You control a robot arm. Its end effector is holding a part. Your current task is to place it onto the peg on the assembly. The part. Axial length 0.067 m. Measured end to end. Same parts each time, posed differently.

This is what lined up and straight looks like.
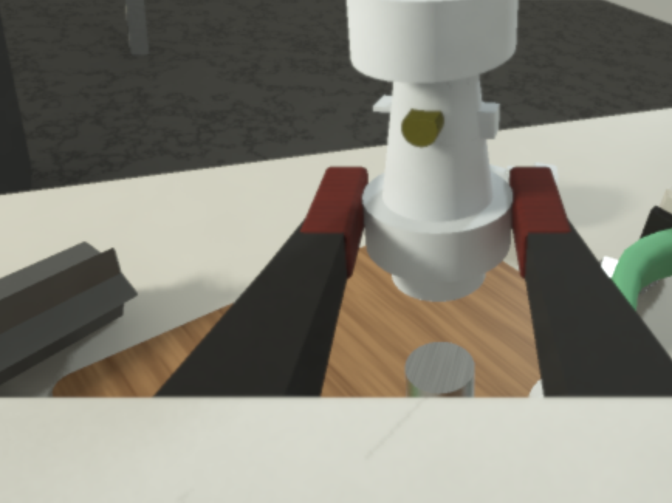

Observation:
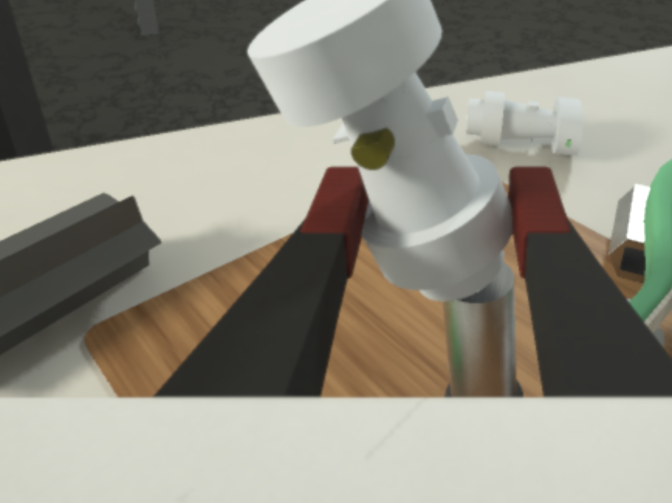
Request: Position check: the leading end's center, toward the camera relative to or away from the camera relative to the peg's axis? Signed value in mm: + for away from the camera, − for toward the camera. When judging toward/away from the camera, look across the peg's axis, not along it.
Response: -0.9
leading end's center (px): (460, 267)
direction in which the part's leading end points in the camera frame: [0.35, 0.82, 0.45]

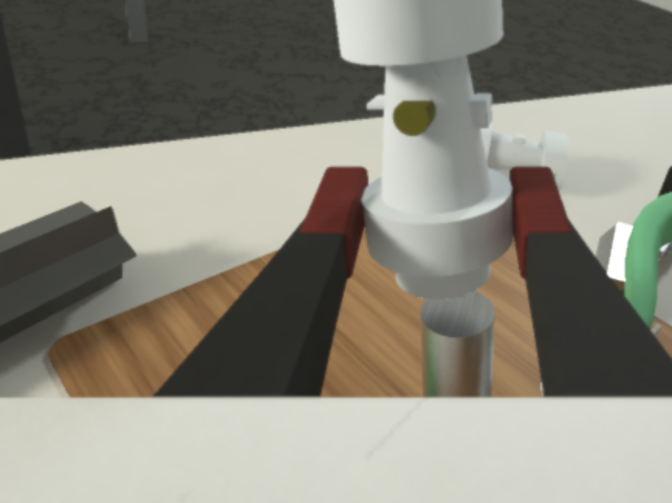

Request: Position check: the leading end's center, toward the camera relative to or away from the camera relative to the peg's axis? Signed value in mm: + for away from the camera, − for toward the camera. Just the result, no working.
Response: 0.4
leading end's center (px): (443, 273)
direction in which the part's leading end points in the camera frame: [0.06, 0.94, 0.34]

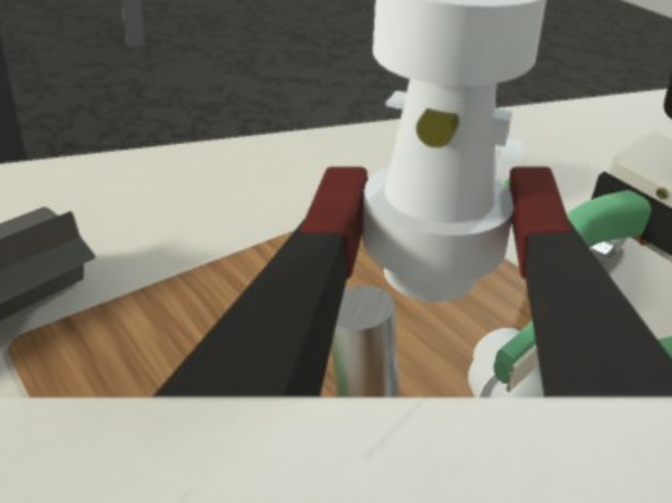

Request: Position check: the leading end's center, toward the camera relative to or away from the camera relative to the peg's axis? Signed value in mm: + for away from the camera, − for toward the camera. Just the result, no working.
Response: -12.8
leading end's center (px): (431, 272)
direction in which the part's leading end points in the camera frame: [-0.11, 0.90, 0.42]

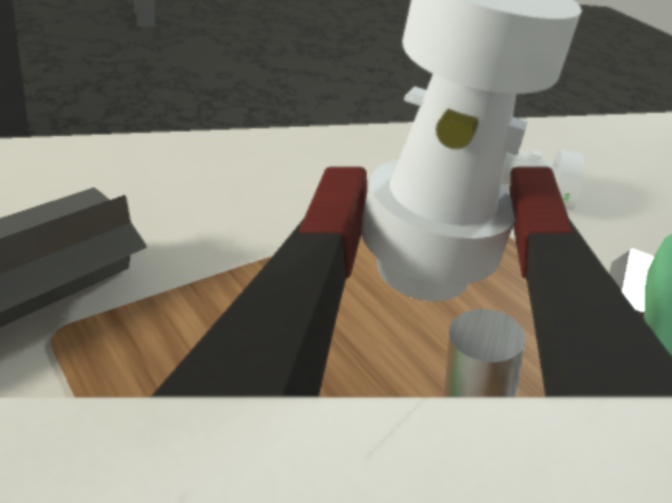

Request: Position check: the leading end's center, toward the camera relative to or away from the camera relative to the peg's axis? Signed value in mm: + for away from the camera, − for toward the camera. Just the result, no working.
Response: 6.0
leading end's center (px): (422, 270)
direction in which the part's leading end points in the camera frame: [-0.24, 0.88, 0.41]

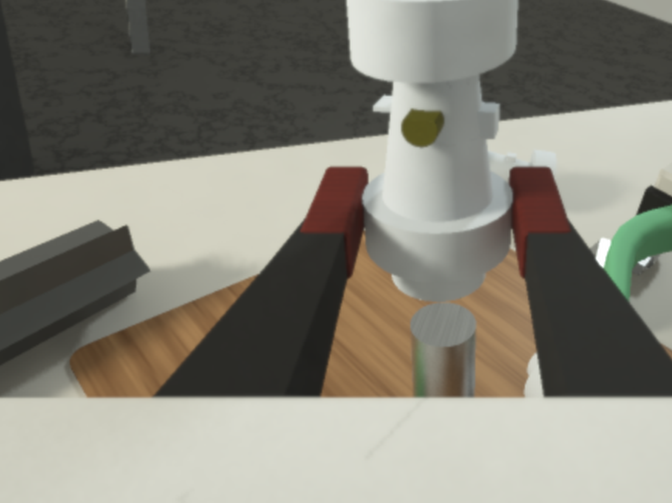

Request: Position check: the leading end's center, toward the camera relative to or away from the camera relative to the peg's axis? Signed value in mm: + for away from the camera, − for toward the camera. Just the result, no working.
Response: -11.5
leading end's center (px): (438, 272)
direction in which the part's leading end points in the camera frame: [0.00, 0.91, 0.41]

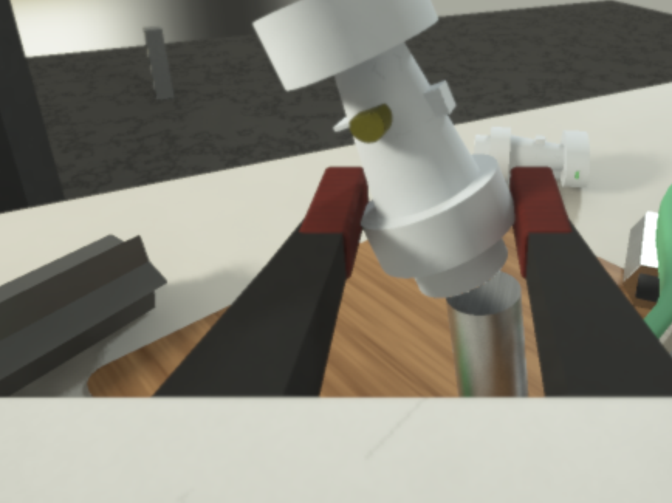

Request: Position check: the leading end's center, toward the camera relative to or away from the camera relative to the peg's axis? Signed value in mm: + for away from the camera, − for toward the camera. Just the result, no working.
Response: 0.0
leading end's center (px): (463, 269)
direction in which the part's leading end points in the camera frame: [0.38, 0.88, 0.27]

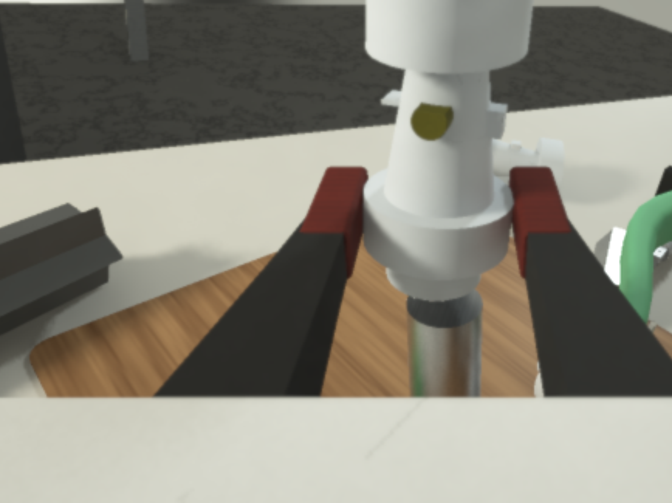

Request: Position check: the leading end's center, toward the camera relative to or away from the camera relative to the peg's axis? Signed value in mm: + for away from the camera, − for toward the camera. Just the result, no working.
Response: 3.5
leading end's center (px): (433, 273)
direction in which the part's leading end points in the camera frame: [-0.07, 0.92, 0.38]
